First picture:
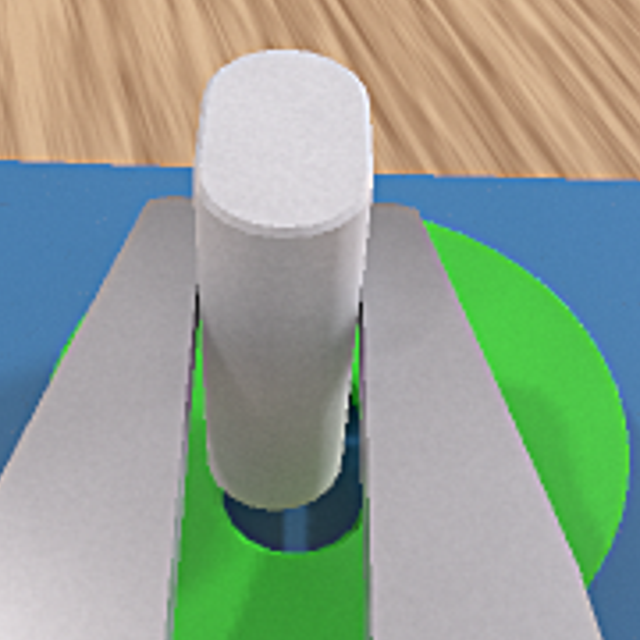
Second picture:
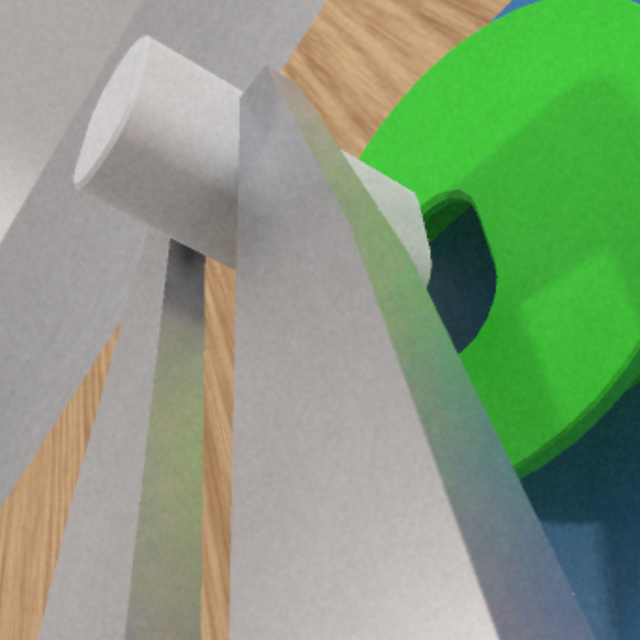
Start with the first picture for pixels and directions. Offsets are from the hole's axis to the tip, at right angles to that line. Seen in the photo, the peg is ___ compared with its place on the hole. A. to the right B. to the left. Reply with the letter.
B

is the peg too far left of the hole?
yes

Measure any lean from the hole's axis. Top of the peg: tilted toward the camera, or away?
Away

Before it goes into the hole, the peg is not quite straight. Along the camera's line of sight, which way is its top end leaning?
Away from the camera

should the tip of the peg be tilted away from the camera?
yes
